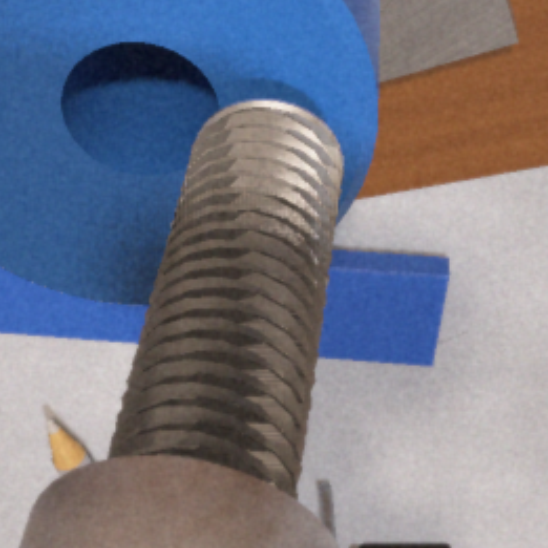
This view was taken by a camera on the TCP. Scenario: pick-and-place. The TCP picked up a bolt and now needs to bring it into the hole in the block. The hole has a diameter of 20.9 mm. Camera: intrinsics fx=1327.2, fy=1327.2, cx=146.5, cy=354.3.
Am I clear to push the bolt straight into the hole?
Not yet. Tilt the bolt's back end 3 degrees right, pivoting on its tip. Move the bolt 17.4 mm left and 0.7 mm toward the camera. Then guide it straight in.
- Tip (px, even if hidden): (268, 158)
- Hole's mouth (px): (140, 111)
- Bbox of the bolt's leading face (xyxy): [198, 100, 339, 212]
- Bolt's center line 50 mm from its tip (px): (205, 456)
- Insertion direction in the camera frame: [0.13, -0.71, 0.69]
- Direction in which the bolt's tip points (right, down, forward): [0.19, -0.71, 0.68]
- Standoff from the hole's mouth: 4.4 mm
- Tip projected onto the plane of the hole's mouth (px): (270, 138)
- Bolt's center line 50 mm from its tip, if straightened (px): (234, 454)
